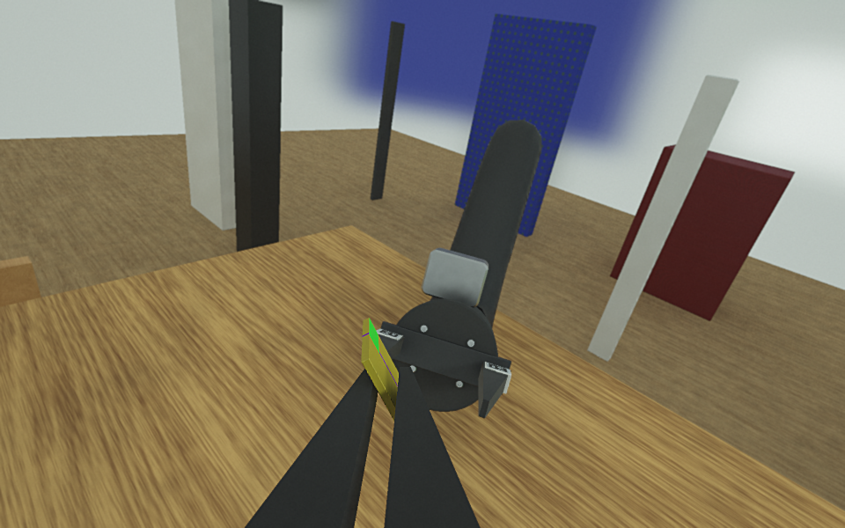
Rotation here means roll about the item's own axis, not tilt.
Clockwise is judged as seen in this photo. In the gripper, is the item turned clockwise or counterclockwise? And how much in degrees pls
Counterclockwise, 26°
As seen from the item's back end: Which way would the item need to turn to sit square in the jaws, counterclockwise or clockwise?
Clockwise
